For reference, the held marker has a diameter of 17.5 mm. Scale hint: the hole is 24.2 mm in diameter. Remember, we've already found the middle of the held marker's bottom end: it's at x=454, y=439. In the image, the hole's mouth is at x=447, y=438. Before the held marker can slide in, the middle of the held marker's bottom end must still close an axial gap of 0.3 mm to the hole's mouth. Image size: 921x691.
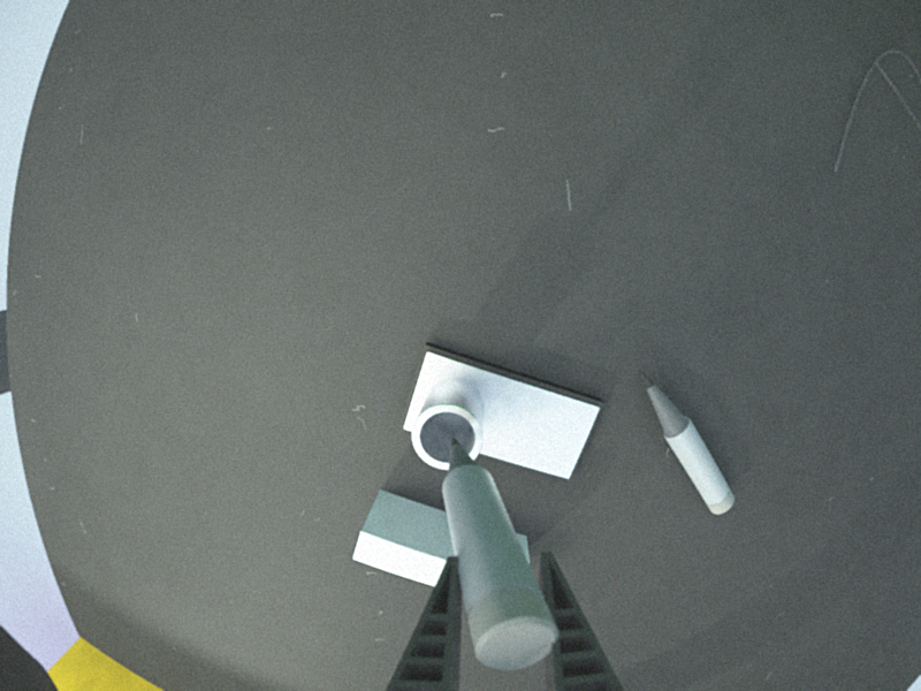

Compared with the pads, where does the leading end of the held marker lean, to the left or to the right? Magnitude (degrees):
Left, 11°
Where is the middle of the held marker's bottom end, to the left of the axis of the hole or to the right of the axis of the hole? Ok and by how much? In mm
Right, 3.0 mm
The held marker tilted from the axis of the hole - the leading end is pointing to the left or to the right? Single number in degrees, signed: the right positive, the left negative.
-10
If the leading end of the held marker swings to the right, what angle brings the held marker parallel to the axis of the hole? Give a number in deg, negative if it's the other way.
10
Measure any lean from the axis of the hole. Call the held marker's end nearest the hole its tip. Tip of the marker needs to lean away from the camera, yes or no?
No
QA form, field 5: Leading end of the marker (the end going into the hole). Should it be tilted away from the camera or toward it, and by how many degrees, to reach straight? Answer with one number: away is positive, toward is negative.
-2°
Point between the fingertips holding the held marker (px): x=500, y=569
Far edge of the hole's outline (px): x=442, y=462
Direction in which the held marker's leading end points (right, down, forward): [-0.13, -0.19, 0.97]
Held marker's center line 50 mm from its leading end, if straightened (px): x=442, y=501
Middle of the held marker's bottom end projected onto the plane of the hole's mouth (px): x=454, y=439
